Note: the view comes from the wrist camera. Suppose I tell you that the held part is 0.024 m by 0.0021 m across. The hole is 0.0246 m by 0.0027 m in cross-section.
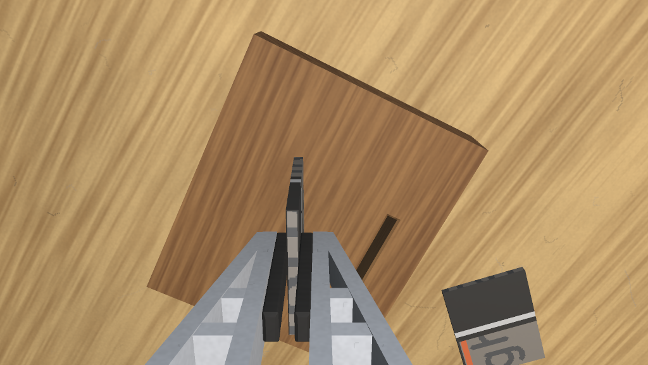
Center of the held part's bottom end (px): (299, 207)
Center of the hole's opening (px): (369, 258)
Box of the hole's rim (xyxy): [342, 216, 397, 298]
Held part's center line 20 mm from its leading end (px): (295, 244)
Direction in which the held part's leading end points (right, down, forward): [-0.01, -0.32, 0.95]
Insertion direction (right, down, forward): [0.00, -0.33, 0.94]
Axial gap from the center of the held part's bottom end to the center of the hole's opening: 6.2 mm
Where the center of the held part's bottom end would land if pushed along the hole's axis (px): (300, 197)
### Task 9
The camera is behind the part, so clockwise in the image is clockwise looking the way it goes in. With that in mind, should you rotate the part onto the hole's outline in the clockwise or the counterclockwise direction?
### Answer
Rotate it in the clockwise direction.
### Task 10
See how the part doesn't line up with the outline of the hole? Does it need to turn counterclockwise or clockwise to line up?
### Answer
clockwise
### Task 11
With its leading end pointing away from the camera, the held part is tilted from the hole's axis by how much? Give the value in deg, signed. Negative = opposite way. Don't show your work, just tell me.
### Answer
+1
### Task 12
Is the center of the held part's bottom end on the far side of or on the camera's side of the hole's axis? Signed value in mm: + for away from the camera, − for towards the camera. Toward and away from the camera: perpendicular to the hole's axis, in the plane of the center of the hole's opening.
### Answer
-18.0
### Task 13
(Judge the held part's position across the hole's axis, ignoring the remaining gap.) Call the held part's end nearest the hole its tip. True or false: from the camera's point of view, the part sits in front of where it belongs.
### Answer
True
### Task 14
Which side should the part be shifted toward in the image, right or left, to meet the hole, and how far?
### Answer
Right, 16.1 mm
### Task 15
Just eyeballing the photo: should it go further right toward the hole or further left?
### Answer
It should go further right.
